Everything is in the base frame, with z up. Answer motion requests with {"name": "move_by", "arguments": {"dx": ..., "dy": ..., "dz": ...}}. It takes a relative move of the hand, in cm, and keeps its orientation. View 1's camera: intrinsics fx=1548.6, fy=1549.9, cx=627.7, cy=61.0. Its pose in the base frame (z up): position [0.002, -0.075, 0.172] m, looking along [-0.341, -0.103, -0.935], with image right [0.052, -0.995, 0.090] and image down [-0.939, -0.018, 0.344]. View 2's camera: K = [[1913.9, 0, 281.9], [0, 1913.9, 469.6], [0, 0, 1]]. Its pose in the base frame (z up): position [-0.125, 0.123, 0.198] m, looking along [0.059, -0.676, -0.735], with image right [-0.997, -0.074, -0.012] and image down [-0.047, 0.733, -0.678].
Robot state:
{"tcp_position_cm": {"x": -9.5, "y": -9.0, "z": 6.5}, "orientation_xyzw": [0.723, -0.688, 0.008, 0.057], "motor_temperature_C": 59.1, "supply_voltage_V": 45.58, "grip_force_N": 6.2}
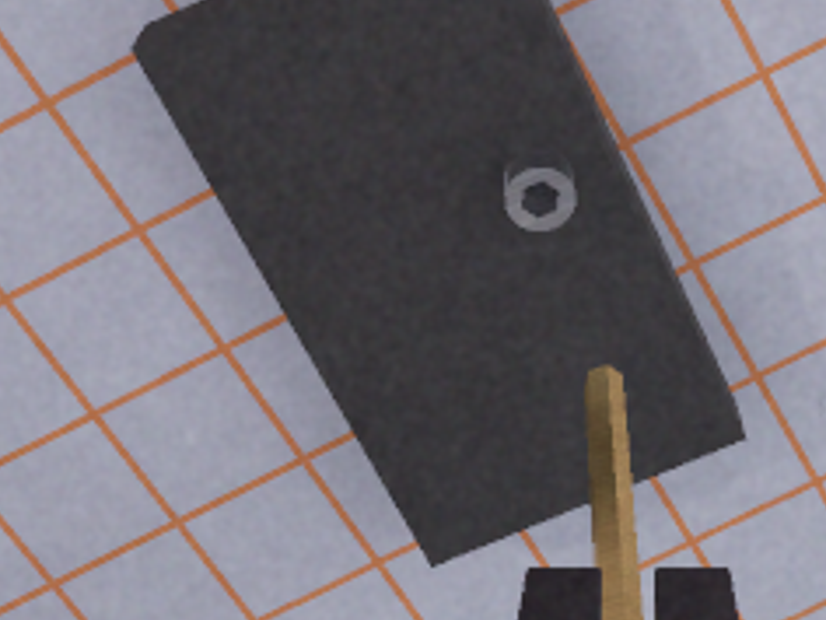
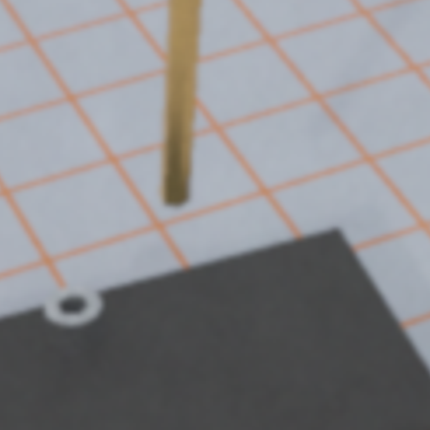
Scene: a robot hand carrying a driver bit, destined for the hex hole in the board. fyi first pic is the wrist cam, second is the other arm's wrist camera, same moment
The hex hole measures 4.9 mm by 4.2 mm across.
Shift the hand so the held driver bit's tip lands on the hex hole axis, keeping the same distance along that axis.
{"name": "move_by", "arguments": {"dx": 1.5, "dy": 0.7, "dz": 0.0}}
